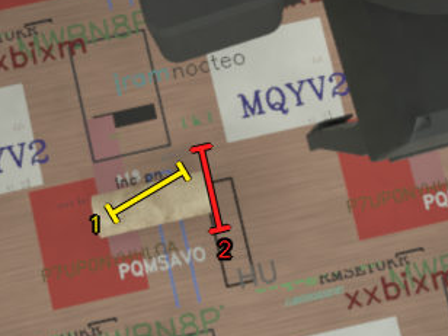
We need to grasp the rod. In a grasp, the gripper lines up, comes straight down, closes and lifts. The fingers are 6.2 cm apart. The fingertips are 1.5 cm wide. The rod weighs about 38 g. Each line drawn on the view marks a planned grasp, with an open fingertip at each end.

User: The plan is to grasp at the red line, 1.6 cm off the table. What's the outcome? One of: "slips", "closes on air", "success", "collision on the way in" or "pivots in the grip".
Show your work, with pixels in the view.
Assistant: Open fingertips: (201, 148) and (219, 229)
Way in: clear.
The fingers overlap it by 1.5 cm from their tips.
Width at the pads: 3.0 cm
Once gripped, the pads press on it about 5° from head-on.
Weight: about 38 g
Center of mass: (151, 204), 4.1 cm horizontally from the middle of where it's gripped
The pads can hold that.
Answer: success
